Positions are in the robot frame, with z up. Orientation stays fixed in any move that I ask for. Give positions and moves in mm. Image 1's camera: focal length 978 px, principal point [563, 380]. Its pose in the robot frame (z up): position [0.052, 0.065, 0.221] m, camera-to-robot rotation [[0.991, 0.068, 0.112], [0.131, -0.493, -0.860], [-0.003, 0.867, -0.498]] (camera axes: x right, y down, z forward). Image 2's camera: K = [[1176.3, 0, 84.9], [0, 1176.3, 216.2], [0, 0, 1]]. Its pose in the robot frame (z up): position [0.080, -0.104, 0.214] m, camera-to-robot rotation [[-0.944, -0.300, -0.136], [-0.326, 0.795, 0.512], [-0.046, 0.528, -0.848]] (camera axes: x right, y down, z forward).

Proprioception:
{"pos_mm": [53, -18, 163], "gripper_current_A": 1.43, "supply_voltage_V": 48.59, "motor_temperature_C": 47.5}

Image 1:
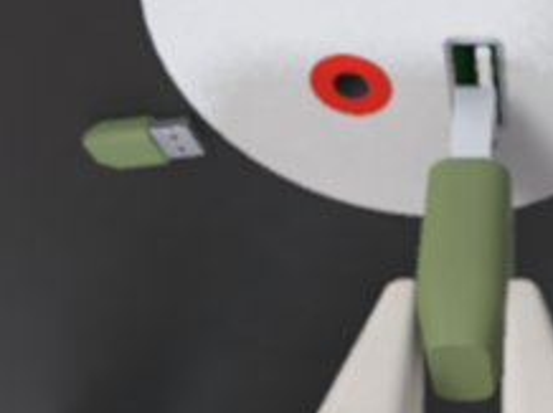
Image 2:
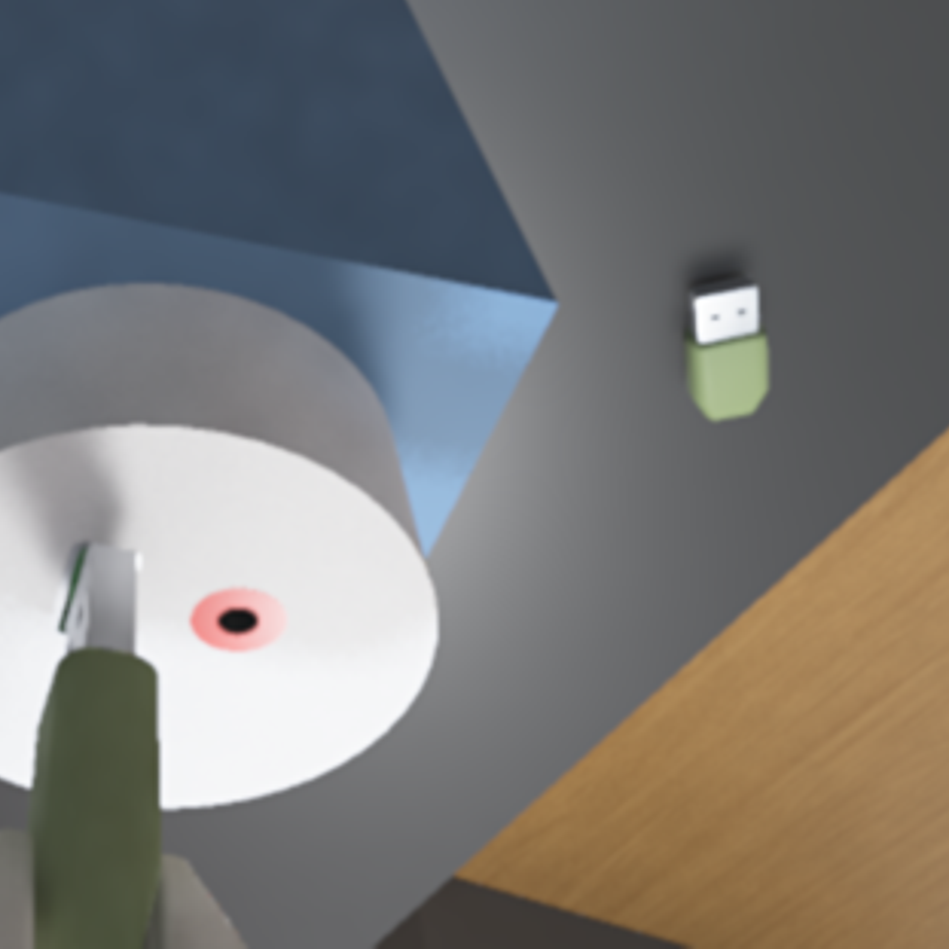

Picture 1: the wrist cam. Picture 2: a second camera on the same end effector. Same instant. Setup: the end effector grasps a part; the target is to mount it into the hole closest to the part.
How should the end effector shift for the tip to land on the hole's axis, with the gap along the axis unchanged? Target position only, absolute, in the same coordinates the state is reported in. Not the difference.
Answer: [53, -14, 163]

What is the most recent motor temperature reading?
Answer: 47.5 C
